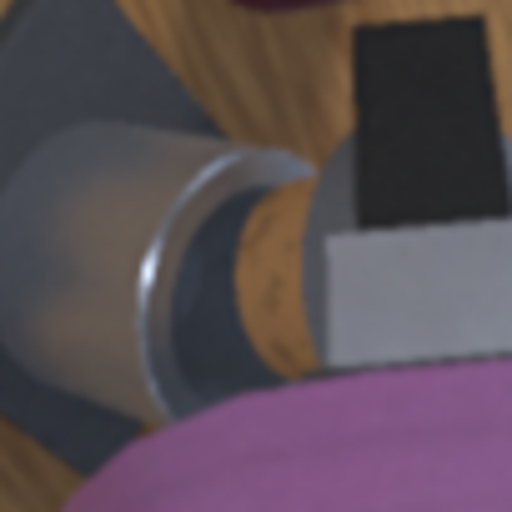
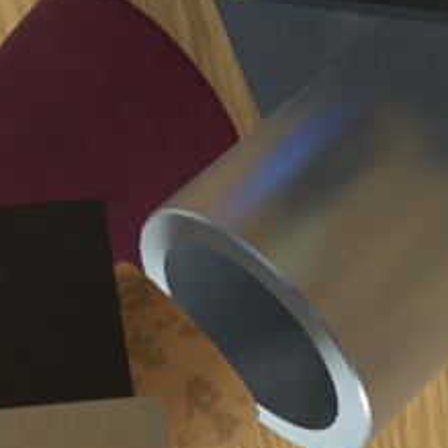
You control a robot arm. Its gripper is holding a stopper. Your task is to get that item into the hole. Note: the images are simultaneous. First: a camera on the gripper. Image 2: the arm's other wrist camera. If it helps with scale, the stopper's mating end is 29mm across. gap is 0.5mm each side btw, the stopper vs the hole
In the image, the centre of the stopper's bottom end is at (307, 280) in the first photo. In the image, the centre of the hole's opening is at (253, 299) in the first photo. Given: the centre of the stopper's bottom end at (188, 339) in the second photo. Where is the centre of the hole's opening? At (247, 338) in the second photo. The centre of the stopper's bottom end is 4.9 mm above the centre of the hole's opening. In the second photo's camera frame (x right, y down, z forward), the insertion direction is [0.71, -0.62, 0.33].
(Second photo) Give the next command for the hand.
Swing the stopper's tail end 12° toward the camera, pivoting on its leading end. Move the stopper 5 mm down in the image and 3 mm toward the camera. Then guide it straight in.
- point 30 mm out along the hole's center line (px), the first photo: (441, 347)
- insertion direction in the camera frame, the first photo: [-0.85, -0.12, 0.51]
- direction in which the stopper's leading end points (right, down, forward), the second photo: [0.74, -0.66, 0.13]
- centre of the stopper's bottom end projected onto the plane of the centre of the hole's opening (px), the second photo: (216, 316)
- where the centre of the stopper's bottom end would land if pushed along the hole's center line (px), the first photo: (280, 273)
